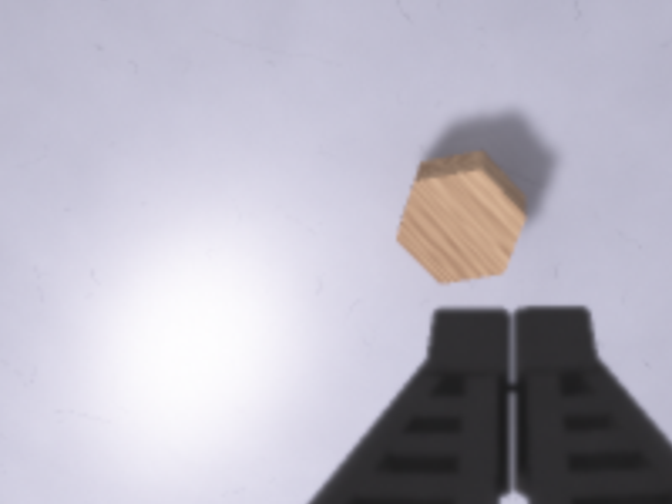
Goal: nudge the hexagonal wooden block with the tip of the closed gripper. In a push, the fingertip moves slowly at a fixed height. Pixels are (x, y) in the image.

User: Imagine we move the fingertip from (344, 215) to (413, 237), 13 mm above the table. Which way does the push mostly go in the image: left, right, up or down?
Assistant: right

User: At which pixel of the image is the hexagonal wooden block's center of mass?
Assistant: (461, 217)

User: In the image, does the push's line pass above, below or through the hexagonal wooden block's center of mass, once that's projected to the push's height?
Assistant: Below it

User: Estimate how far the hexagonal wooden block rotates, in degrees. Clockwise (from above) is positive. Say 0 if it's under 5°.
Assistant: -21
